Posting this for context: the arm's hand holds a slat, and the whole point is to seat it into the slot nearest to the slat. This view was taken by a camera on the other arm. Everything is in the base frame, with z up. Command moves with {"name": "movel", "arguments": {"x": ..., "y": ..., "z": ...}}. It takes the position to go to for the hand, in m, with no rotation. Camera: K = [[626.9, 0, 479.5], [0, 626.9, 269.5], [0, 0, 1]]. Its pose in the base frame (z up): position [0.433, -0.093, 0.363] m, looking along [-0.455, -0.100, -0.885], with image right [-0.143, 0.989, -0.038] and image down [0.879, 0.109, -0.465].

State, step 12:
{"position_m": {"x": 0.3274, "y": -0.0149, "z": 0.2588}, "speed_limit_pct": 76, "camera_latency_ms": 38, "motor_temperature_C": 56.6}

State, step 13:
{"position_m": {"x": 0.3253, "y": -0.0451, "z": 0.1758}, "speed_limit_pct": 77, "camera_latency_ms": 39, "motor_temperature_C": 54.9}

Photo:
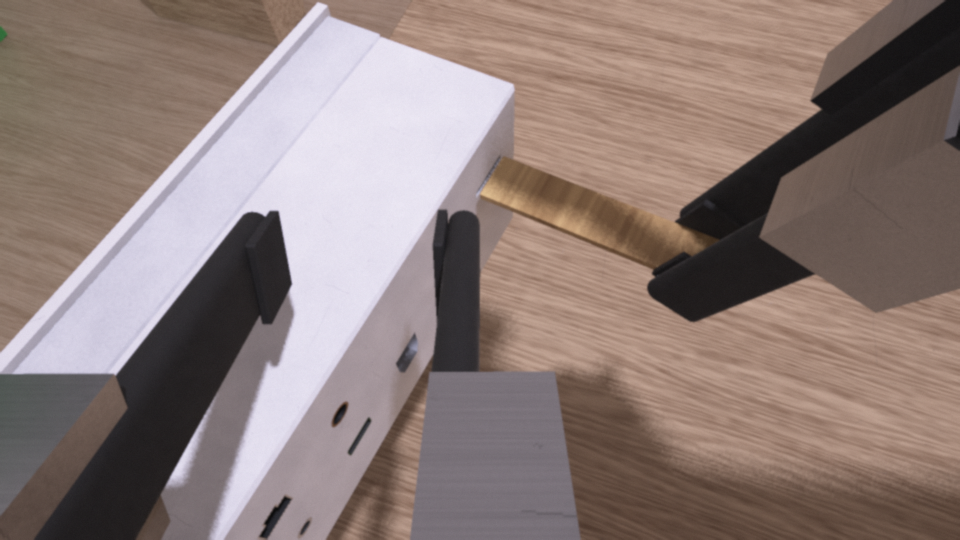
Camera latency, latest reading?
39 ms
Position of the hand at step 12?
{"x": 0.3274, "y": -0.0149, "z": 0.2588}
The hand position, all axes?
{"x": 0.3253, "y": -0.0451, "z": 0.1758}
